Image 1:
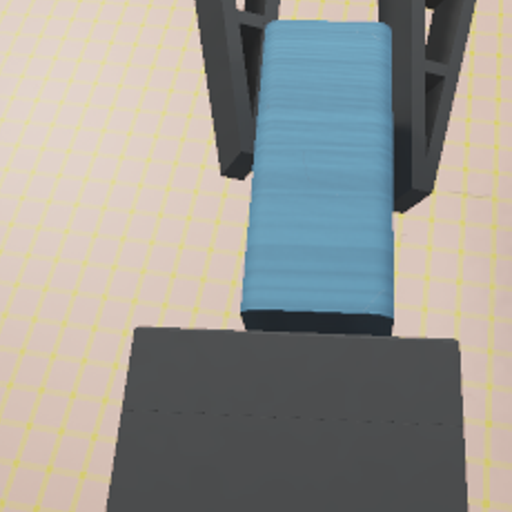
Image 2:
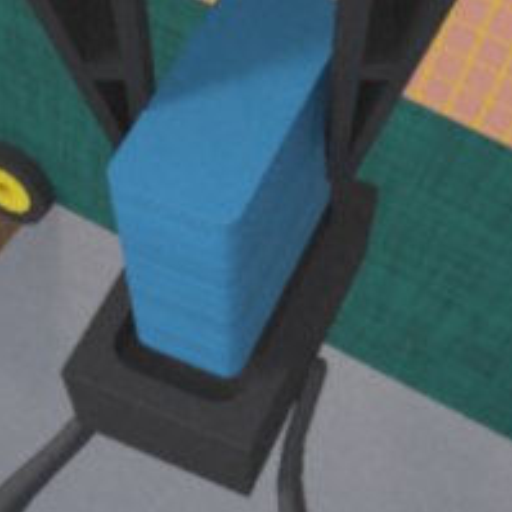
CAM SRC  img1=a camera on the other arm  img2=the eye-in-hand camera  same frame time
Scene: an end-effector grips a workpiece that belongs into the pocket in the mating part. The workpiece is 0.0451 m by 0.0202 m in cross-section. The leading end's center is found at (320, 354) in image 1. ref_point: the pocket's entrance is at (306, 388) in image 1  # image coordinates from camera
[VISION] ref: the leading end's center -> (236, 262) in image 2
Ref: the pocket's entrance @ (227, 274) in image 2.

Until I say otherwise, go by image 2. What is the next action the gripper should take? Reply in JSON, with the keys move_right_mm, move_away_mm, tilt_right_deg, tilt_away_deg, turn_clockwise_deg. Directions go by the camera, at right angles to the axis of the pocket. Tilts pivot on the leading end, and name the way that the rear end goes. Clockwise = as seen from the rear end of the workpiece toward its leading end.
{"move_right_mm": -1.8, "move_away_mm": 0.7, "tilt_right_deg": 0, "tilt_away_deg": 0, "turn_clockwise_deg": 0}
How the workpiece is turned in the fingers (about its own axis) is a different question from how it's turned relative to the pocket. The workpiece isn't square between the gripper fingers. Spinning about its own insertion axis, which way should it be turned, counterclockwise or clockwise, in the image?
counterclockwise
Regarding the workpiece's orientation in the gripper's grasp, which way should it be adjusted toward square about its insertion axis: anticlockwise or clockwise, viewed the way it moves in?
Anticlockwise
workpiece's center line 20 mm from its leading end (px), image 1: (325, 225)
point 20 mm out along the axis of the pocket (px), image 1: (312, 254)
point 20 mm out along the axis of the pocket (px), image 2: (225, 209)
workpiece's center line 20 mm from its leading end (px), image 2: (236, 195)
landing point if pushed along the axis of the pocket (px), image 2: (236, 277)
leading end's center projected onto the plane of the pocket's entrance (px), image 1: (319, 389)
